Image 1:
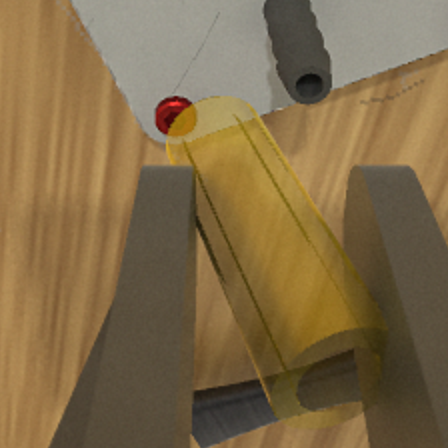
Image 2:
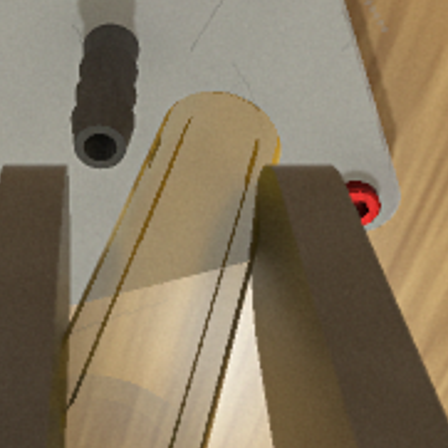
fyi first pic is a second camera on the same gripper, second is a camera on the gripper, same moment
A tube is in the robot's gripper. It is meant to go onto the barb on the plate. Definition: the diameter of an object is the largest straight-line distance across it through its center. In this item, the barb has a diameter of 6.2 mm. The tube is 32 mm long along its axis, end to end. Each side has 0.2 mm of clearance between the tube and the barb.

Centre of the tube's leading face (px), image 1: (213, 136)
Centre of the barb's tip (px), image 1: (309, 85)
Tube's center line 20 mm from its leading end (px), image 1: (281, 267)
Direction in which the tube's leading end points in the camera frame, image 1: [-0.29, -0.50, 0.81]
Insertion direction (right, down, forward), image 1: [-0.06, -0.53, 0.84]
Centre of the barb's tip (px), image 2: (100, 147)
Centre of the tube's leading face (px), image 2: (220, 142)
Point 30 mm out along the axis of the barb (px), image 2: (70, 413)
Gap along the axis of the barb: 4 mm
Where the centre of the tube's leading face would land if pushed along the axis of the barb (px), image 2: (218, 118)
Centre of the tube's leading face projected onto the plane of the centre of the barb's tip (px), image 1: (211, 116)
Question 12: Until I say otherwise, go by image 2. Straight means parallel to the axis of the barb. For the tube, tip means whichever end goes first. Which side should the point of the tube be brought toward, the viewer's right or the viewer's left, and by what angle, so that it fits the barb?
The viewer's left, 14°
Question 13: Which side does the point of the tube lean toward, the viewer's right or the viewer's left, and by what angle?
The viewer's right, 14°
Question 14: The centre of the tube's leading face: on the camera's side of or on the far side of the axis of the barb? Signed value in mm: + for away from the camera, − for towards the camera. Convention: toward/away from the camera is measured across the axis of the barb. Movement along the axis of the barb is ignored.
-3
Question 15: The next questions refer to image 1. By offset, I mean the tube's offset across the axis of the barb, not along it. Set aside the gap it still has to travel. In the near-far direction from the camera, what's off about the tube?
It's too far from the camera.
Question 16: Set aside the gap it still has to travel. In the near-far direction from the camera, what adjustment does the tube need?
Move it nearer the camera.
